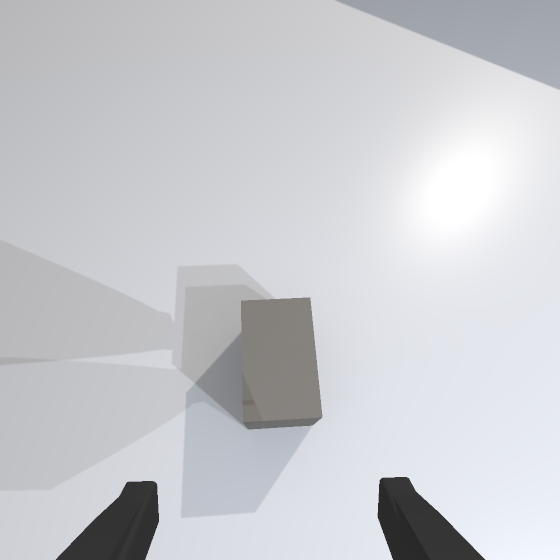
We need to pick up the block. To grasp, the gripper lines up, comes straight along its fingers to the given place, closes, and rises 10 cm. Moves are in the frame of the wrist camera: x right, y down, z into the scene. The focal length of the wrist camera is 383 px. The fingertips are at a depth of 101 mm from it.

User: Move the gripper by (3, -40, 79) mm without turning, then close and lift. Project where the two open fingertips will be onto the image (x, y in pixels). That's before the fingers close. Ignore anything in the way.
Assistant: (218, 319) and (341, 319)

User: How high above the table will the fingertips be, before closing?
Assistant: 28 mm

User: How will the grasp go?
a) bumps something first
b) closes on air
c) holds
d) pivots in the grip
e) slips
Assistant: c

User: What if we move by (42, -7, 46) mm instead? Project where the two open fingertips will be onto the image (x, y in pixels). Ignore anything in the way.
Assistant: (307, 413) and (456, 411)

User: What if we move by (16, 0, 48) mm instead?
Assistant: (238, 429) and (386, 428)
